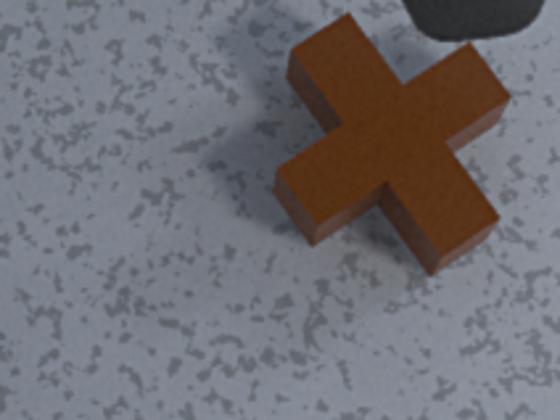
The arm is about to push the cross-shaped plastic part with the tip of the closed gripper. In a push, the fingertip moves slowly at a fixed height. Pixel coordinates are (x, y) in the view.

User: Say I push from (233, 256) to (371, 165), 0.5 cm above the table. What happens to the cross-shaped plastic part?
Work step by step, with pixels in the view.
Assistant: In the view, it goes mostly right.
The center of mass is at (389, 145). Projected to the push's height, it's at (386, 154).
The push's line passes through the center of mass.
Pushing right, through the center of mass, slides it with almost no turn.
Answer: It slides along with almost no turn.
